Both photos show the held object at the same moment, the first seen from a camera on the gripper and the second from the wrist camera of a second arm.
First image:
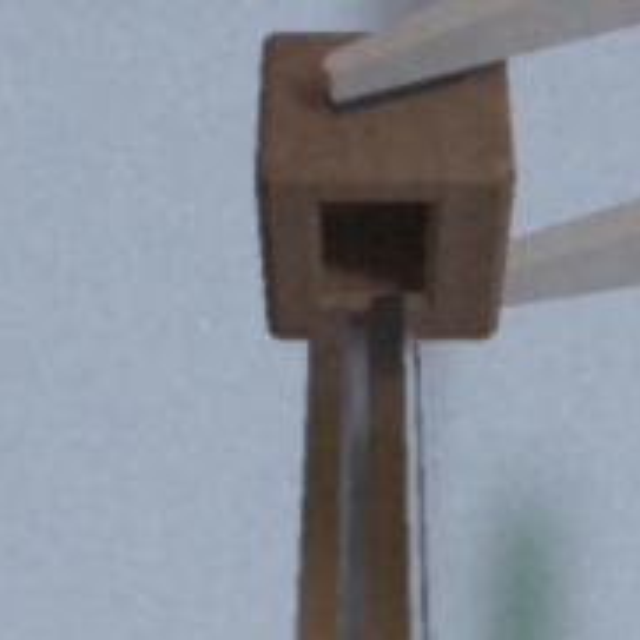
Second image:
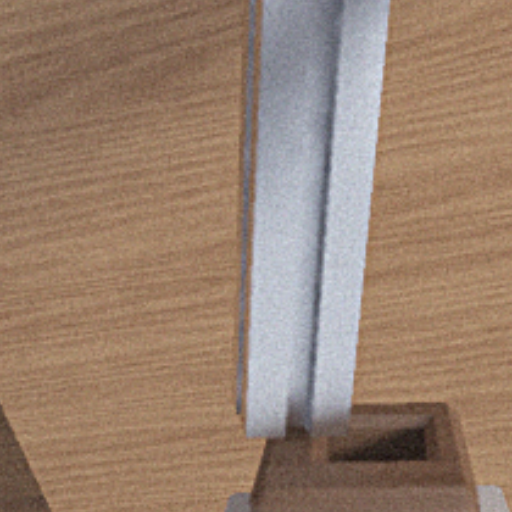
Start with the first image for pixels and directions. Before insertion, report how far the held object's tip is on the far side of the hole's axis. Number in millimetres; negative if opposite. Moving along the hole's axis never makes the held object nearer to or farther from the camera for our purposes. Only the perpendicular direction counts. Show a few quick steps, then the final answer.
The first image: leading end at [370, 343], hole at [373, 257]
The second image: leading end at [287, 418], hole at [375, 436]
Let g be the gap along the axis, d the offset away from the first image's camera, and s the offset to the right in the first image
s ≈ -0.6 mm
In the first image it looks 12.3 mm out along the axis: 0.62 g + 0.78 d = 12.3
In the second image it looks 3.0 mm out along the axis: 0.93 g - 0.38 s = 3.0
Solving: g = 3.0 mm, d = 13.4 mm
Final answer: +13.4
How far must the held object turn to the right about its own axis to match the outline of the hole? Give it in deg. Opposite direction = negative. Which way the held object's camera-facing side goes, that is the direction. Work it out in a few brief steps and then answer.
Across its leading end, its midline runs from [324, 355] to [416, 331]
Matched to the hole, that would run from [322, 343] to [417, 343]
So it's rolled about 16° to the left
Final answer: +16
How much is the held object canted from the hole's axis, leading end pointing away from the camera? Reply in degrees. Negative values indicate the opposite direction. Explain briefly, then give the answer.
If it were straight, the held object would be seen about 42° from end-on
It's seen about 35° from end-on
Its tail end leans 42 - 35 = 7° nearer to the camera, so its leading end points further from the camera
Final answer: +7
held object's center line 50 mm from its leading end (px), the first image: [369, 572]
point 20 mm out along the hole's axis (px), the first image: [373, 354]
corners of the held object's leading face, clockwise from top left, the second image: [231, 401], [324, 400], [347, 436], [246, 438]
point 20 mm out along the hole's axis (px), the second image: [373, 306]
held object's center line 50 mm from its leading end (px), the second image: [310, 46]
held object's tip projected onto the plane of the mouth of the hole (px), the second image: [288, 436]
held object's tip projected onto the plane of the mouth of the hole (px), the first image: [370, 329]
